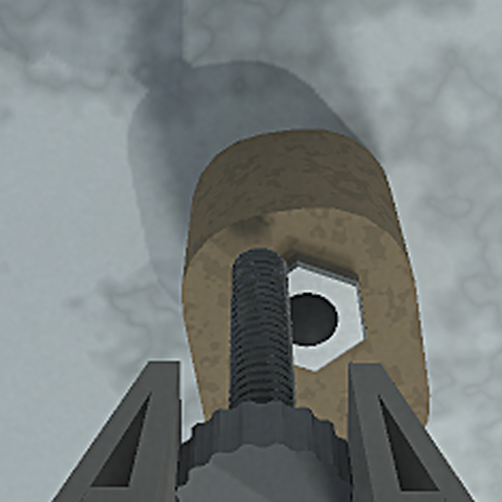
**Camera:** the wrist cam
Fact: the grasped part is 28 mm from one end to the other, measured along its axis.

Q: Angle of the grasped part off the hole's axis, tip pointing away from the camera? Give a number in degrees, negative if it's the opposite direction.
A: -6

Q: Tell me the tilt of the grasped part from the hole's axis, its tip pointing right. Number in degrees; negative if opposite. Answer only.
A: 0

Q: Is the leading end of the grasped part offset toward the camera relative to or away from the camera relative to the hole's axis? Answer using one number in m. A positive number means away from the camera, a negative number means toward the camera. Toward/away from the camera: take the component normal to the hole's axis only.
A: -0.0076

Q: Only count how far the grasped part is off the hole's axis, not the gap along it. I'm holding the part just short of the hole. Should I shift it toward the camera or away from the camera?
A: I should shift it away from the camera.
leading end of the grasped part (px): (259, 269)
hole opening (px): (306, 319)
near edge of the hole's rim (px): (305, 292)
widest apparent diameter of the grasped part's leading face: 56 px
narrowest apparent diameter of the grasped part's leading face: 44 px
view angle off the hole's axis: 37 degrees
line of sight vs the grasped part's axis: 40 degrees
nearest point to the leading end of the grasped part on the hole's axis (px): (307, 329)
